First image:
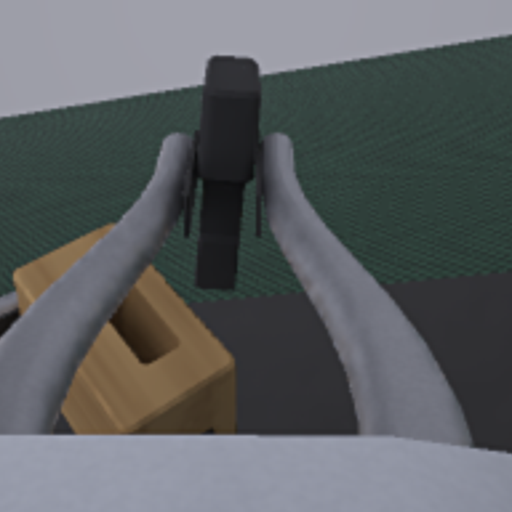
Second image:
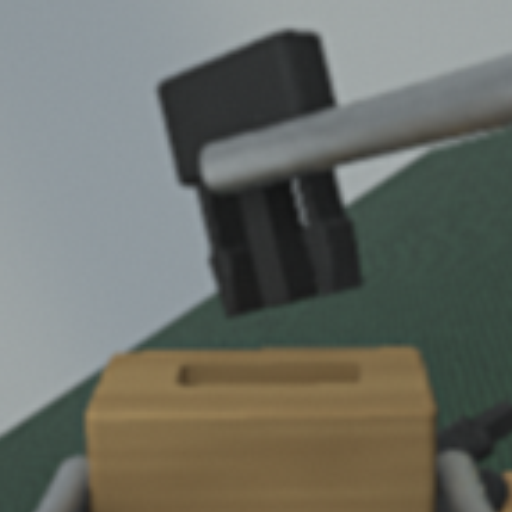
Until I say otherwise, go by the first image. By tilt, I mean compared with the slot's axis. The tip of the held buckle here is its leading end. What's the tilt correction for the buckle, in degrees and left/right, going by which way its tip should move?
8° right
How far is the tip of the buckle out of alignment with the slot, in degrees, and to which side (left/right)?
8 degrees, left
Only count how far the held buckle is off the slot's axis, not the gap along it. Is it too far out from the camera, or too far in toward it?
Too far out from the camera, 6 mm.
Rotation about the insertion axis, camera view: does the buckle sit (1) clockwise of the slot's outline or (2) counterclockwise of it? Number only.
1
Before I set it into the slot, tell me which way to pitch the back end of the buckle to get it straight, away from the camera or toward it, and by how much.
Toward the camera by 20°
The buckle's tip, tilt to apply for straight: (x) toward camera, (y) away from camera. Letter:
y
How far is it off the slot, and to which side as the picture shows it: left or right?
18 mm to the right
